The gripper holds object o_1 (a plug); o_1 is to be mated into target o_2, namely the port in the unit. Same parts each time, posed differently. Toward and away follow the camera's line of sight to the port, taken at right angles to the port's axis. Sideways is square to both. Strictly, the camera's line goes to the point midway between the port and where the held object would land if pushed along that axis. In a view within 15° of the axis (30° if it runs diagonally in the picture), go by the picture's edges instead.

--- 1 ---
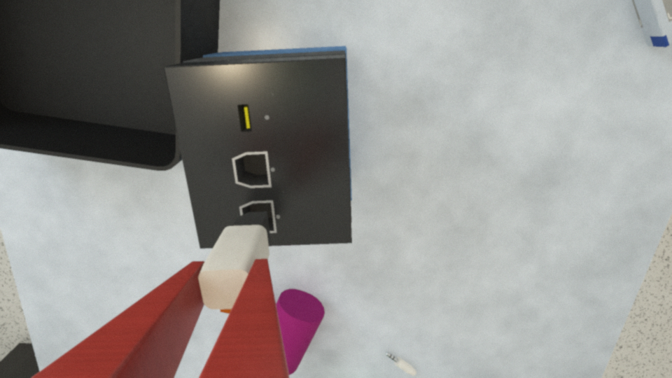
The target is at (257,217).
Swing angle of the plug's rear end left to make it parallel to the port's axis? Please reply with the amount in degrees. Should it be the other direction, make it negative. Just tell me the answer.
0
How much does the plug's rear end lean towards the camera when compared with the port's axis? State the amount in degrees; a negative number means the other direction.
0
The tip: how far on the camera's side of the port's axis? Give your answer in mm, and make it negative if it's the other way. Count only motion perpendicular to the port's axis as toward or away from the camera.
0.0
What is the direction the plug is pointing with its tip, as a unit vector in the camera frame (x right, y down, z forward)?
[0.01, -0.37, 0.93]

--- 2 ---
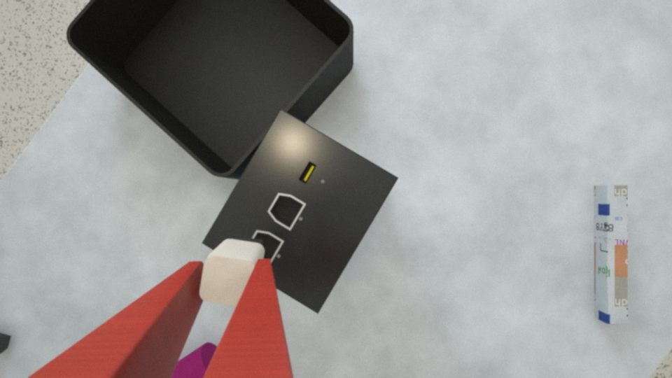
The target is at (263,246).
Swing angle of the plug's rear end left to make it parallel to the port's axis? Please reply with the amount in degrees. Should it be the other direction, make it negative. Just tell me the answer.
8
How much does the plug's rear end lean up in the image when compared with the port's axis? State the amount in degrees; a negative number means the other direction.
-3
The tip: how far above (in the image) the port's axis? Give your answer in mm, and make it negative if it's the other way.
2.0
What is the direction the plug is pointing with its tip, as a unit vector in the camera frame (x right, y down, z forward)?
[-0.10, -0.04, 0.99]

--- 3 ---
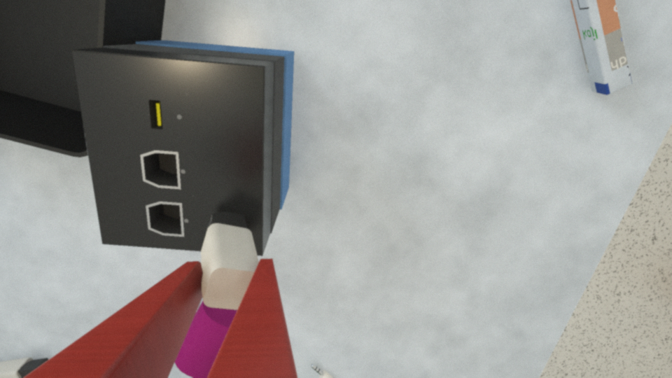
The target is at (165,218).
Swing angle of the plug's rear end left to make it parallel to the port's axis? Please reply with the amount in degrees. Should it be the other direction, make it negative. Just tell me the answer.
15
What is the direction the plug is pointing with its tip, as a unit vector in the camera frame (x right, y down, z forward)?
[-0.31, -0.38, 0.87]

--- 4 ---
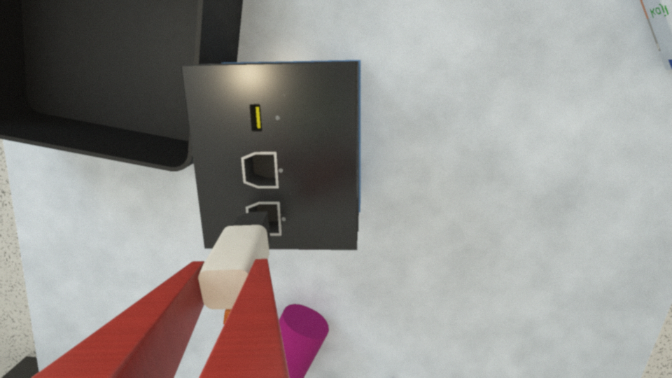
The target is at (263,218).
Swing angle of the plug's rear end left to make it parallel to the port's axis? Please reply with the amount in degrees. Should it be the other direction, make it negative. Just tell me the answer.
3
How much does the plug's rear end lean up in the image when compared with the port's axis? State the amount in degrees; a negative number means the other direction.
-5
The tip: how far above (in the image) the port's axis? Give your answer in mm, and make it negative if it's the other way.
-0.3
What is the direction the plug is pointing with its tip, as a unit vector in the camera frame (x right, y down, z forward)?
[0.01, -0.37, 0.93]
